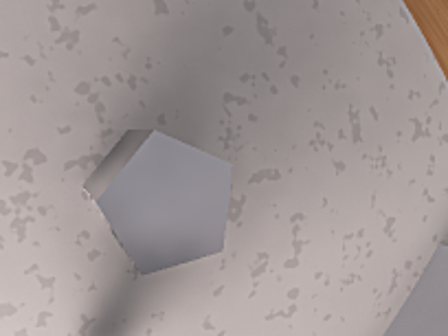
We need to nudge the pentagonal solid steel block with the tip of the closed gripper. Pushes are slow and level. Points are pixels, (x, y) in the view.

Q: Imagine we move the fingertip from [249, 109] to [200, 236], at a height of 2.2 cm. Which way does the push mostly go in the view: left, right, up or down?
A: down

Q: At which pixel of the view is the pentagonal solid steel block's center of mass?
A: [155, 196]

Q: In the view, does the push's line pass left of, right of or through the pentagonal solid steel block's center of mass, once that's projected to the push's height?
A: Right of it

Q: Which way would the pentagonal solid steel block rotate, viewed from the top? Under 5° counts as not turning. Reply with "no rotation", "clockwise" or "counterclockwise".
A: clockwise
